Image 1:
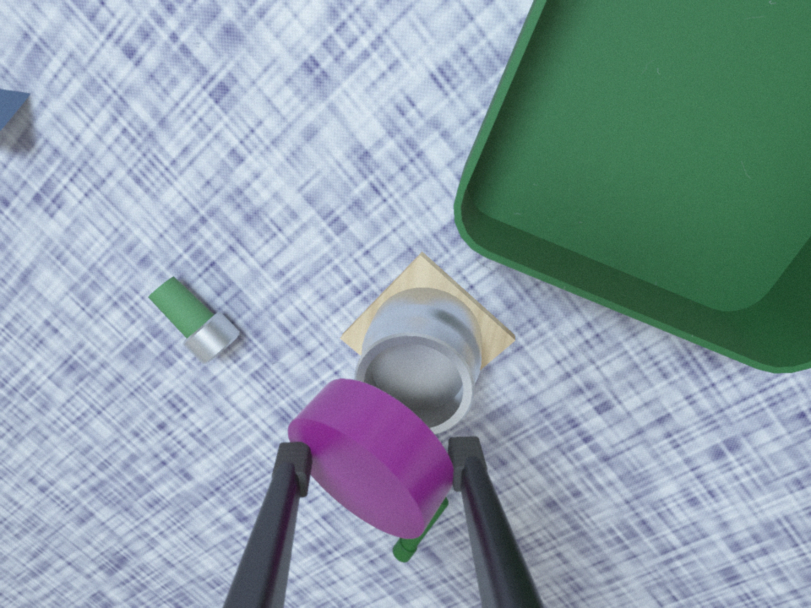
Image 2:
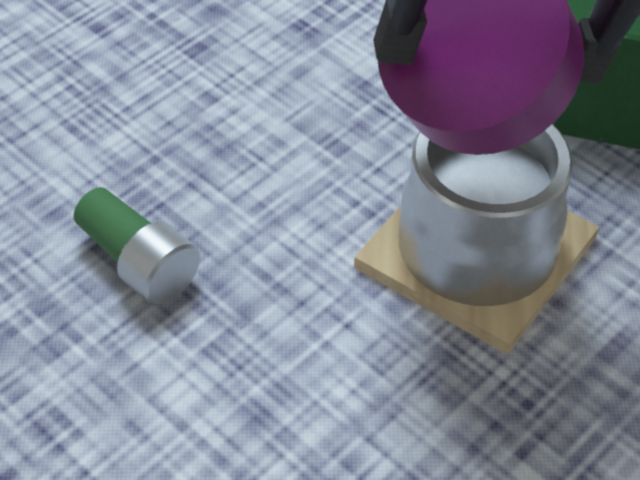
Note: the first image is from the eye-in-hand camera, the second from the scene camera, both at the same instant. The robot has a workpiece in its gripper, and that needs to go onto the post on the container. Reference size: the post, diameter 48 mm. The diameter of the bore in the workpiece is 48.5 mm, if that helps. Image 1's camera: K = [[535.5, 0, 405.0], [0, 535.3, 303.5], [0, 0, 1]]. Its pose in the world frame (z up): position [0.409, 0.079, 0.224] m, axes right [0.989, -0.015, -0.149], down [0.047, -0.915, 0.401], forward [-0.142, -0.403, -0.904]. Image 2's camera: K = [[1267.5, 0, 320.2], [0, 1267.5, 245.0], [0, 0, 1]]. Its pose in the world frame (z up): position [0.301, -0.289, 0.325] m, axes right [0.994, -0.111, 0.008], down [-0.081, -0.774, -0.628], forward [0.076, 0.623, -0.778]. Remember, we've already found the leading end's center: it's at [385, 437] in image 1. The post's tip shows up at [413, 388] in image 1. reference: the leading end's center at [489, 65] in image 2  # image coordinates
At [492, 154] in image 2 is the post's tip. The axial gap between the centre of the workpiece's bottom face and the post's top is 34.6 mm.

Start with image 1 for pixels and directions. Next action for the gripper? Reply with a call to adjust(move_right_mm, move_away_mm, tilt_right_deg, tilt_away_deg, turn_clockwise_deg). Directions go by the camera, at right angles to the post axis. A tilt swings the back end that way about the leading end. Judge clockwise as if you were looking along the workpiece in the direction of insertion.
adjust(4.9, 1.0, 21, -24, 0)
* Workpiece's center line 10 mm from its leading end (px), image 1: [367, 460]
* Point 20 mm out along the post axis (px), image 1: [405, 418]
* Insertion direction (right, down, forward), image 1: [0.15, -0.40, 0.90]
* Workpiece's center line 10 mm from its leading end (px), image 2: [479, 50]
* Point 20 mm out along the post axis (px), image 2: [500, 106]
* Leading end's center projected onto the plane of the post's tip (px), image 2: [476, 150]
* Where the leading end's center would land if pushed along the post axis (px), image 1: [401, 382]
